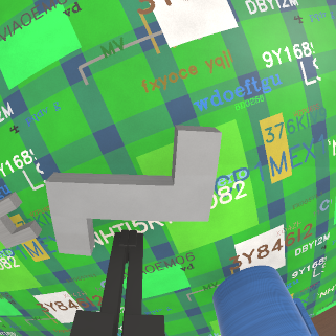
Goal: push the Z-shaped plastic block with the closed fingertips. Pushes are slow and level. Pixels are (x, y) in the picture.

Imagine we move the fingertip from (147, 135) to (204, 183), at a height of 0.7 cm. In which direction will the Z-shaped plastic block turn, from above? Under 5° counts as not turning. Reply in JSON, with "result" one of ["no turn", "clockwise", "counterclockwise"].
{"result": "clockwise"}
